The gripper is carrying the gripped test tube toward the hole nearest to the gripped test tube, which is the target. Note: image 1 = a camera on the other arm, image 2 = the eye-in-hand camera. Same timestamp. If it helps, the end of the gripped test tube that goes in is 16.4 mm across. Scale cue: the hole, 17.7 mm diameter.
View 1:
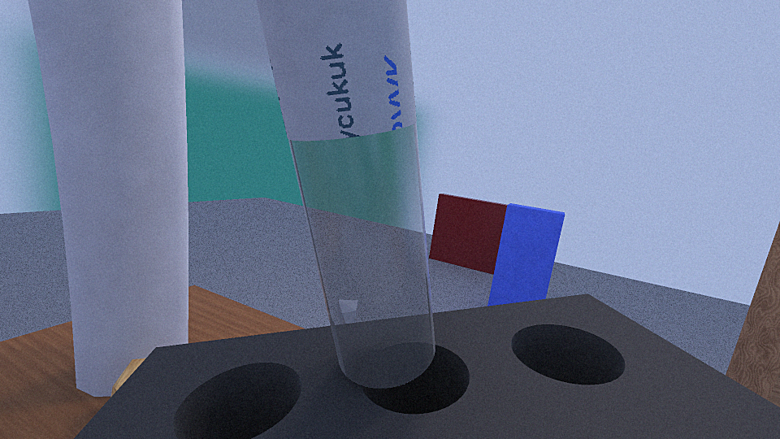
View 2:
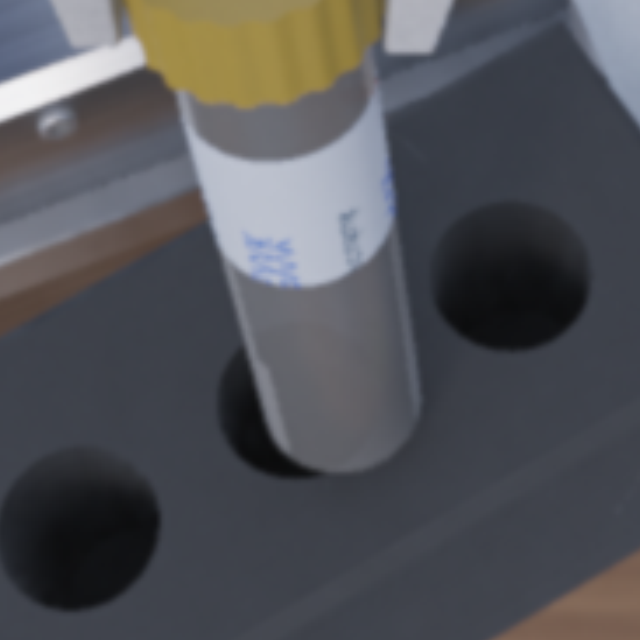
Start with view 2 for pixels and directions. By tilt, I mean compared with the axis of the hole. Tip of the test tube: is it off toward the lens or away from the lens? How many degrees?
Toward the lens, 9°
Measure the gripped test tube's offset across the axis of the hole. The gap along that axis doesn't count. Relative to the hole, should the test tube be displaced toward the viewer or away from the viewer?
Away from the viewer
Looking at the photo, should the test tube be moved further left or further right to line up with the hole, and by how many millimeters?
Further left, 4.4 mm
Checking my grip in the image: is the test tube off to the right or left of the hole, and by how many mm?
Right, 4.4 mm
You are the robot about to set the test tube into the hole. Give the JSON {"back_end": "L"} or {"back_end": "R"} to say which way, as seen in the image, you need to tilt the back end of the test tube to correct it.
{"back_end": "L"}
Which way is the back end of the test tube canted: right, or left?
It's canted right.
